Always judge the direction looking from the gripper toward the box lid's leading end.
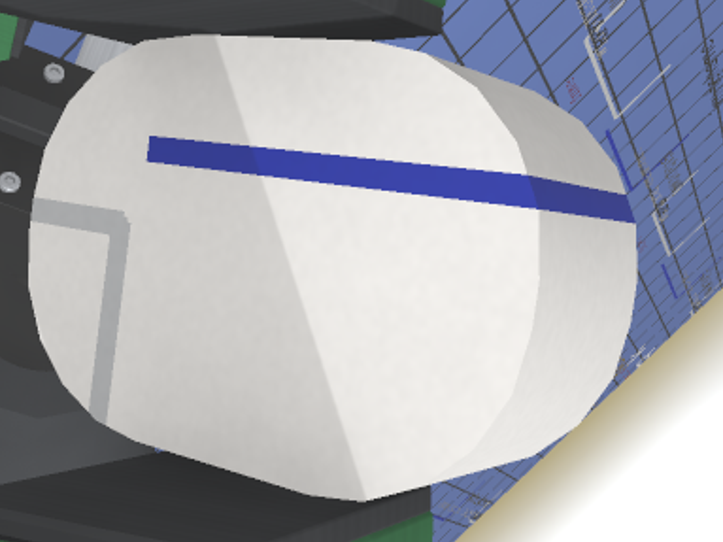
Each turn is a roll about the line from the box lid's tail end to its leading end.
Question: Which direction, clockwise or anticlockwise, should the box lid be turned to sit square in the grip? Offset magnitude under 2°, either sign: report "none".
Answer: Anticlockwise
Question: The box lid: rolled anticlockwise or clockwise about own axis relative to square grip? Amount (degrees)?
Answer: 7° clockwise
